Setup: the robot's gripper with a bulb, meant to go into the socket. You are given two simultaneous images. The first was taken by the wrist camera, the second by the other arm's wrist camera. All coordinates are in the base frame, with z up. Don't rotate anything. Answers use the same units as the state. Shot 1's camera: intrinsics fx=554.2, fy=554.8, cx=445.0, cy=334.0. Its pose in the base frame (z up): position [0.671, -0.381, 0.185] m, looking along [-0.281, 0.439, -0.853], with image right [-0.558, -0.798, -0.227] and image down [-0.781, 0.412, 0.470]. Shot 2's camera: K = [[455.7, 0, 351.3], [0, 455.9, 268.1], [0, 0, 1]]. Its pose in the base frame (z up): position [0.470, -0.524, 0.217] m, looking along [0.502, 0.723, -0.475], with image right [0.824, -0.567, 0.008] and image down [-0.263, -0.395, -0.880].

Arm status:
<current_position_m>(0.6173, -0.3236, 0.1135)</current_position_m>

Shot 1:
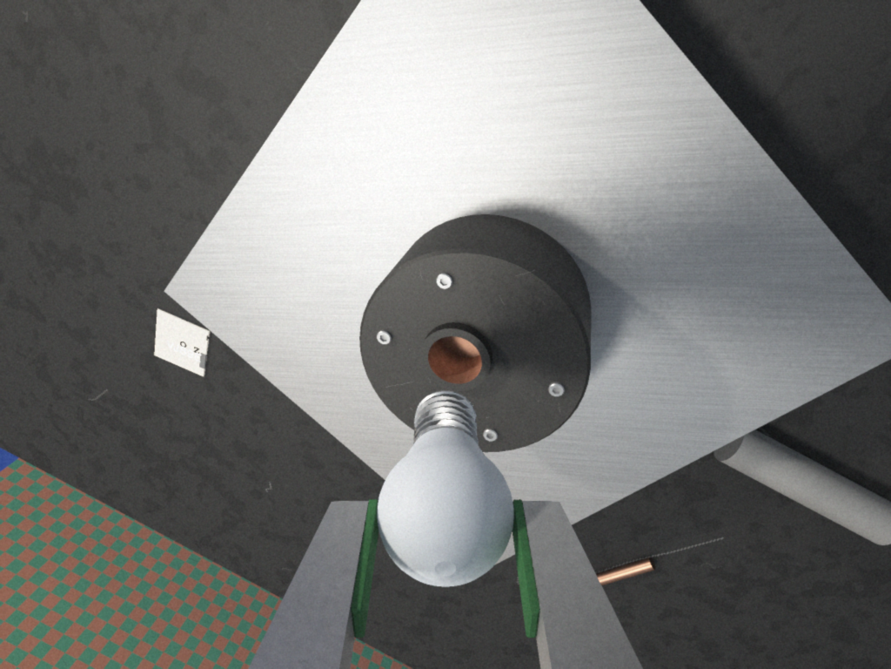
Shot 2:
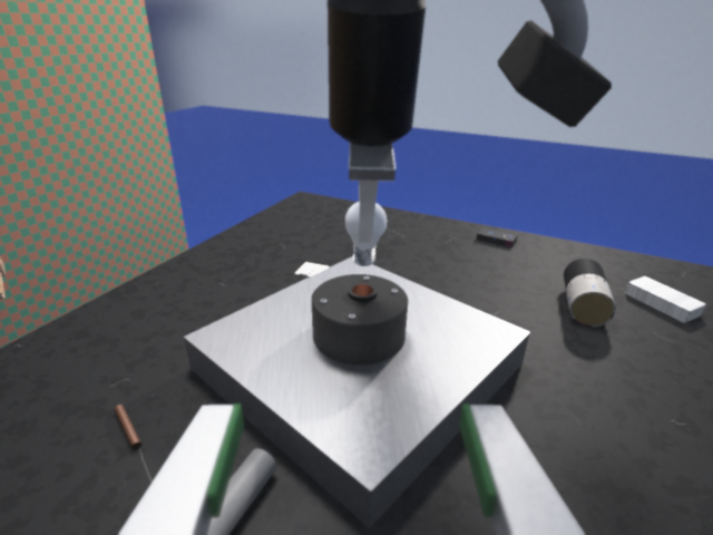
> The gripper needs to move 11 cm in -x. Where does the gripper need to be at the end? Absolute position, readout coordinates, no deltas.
(0.5073, -0.3236, 0.1135)
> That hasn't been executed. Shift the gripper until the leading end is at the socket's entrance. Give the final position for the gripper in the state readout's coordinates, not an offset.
(0.6187, -0.3208, 0.0896)
